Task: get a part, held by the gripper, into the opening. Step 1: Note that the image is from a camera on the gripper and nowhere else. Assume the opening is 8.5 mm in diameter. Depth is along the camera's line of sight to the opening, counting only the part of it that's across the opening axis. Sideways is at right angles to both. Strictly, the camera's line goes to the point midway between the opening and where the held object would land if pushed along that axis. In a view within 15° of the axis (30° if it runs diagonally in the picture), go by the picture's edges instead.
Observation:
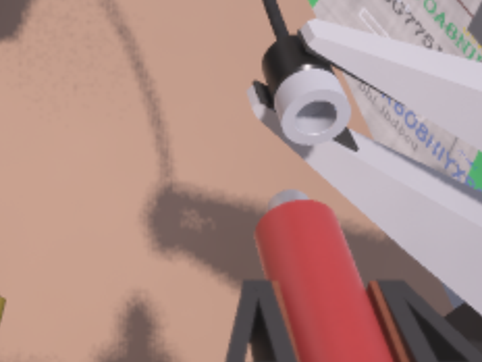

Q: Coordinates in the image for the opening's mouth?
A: [316, 118]

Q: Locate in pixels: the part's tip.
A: [287, 204]

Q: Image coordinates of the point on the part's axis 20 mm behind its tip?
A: [313, 285]

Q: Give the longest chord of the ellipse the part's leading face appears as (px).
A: 43

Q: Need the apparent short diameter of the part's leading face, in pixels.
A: 30

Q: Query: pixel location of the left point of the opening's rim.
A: [295, 125]

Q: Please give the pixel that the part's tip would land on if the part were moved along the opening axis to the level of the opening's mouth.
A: [261, 124]

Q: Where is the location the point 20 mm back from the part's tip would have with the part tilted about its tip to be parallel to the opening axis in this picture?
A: [313, 285]
